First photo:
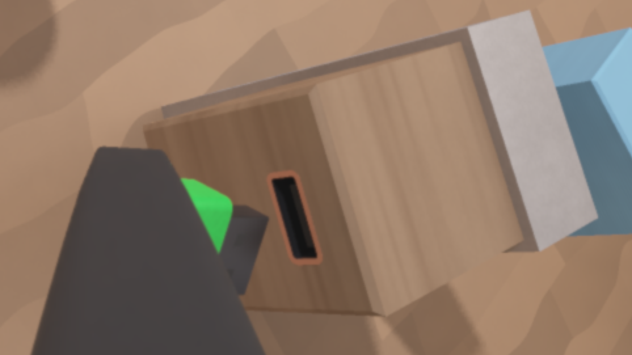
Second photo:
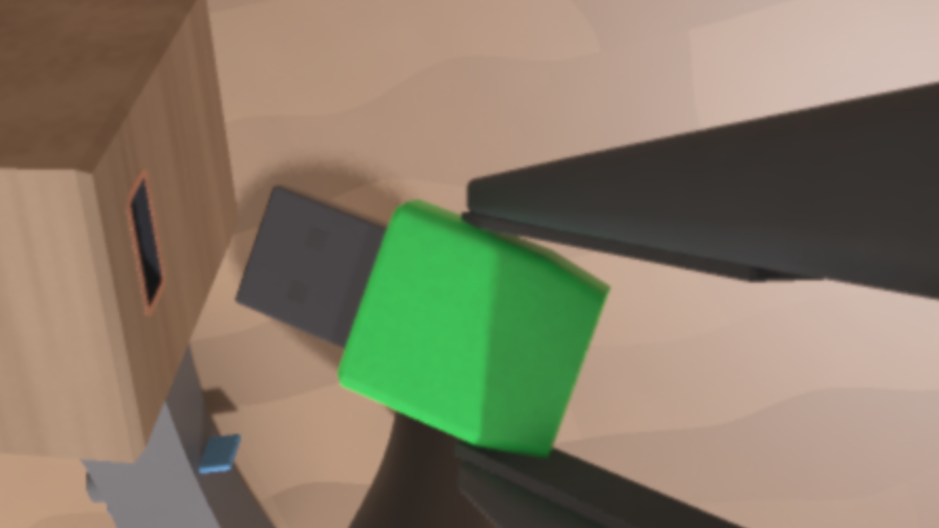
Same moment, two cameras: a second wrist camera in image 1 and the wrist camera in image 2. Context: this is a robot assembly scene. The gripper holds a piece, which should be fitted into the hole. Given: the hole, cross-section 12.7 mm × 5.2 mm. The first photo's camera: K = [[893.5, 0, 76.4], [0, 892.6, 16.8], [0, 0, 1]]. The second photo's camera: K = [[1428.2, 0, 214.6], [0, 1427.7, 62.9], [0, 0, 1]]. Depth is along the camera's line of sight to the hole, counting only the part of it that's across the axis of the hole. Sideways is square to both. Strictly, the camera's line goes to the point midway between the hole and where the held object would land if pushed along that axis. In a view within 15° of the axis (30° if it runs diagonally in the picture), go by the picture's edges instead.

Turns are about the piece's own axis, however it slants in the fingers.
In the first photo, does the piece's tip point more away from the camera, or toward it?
away
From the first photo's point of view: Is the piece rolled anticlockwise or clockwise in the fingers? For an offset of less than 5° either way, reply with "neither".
neither
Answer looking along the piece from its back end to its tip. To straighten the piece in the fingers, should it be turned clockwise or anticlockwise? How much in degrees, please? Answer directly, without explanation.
anticlockwise, 1°
